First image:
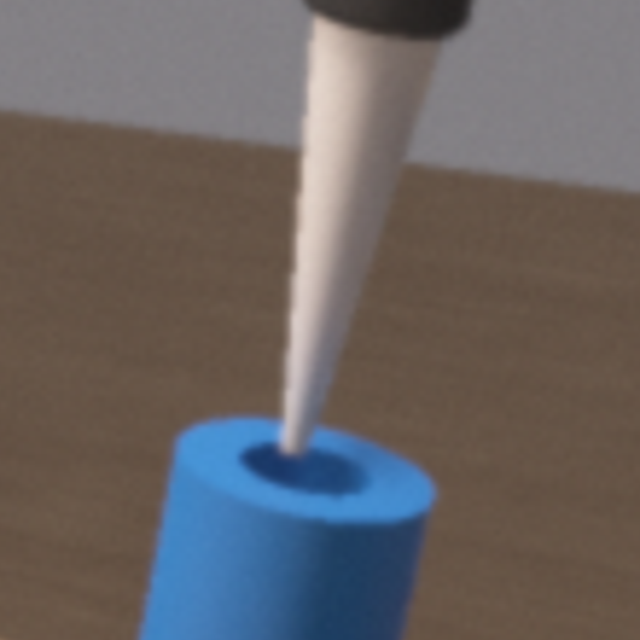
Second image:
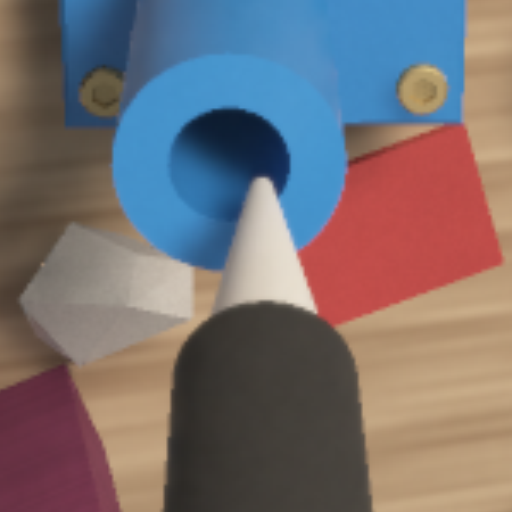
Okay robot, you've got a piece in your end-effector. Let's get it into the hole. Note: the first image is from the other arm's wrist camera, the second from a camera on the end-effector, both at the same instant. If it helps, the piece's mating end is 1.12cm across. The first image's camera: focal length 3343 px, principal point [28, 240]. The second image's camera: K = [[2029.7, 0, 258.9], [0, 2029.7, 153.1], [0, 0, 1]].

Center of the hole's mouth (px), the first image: [305, 469]
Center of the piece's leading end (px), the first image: [294, 450]
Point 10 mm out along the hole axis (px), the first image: [327, 360]
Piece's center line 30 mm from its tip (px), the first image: [360, 120]
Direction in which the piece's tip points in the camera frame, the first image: [-0.16, 0.94, 0.29]
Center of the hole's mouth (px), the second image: [229, 165]
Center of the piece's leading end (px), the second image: [261, 188]
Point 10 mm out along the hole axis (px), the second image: [228, 205]
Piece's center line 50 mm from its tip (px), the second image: [266, 451]
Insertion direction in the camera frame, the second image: [-0.01, -0.36, 0.93]
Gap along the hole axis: 0.000 m
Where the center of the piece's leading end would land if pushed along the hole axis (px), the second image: [261, 187]
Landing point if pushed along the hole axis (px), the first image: [294, 452]
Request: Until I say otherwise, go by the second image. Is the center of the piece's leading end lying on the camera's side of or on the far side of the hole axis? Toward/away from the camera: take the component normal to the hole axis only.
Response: Far side
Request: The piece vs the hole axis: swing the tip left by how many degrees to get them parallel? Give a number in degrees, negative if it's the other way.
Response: 0
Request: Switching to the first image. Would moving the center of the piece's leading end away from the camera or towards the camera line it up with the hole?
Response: Towards
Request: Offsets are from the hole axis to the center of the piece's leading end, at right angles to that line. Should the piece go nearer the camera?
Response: Yes
